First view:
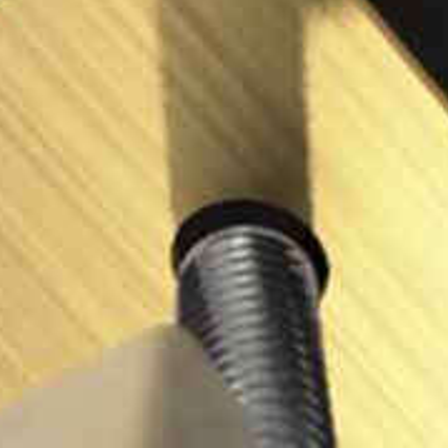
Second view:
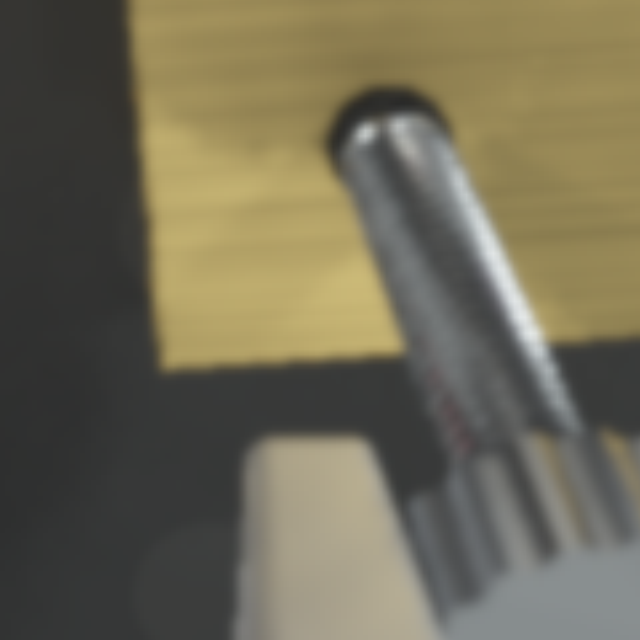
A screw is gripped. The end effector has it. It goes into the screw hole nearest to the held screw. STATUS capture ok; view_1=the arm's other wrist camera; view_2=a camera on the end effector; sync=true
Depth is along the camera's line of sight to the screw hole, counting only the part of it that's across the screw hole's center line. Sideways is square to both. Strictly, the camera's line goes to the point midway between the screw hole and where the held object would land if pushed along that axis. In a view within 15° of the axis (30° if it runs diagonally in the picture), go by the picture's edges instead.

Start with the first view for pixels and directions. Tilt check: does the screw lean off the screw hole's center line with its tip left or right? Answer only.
left
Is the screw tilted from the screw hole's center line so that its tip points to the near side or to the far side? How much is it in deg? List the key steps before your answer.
Tip at x=246, y=287
10 mm back along its center line: x=252, y=394
If it were straight, that would be at x=215, y=421
The difference has a component of 30.2 px to the near side
At about 15.29 px/mm, that's 30.2 / 15.29 = 2.0 mm
Its back end leans asin(2.0 / 10) = 12° that way, so its tip points to the far side
Answer: far side, 12°
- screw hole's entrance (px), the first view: x=249, y=265
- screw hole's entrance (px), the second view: x=389, y=145
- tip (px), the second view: x=396, y=160
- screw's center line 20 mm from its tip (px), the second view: x=488, y=388
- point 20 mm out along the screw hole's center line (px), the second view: x=469, y=293
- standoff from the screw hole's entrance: 2.0 mm
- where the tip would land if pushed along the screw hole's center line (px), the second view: x=390, y=148
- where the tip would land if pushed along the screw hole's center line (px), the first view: x=251, y=264
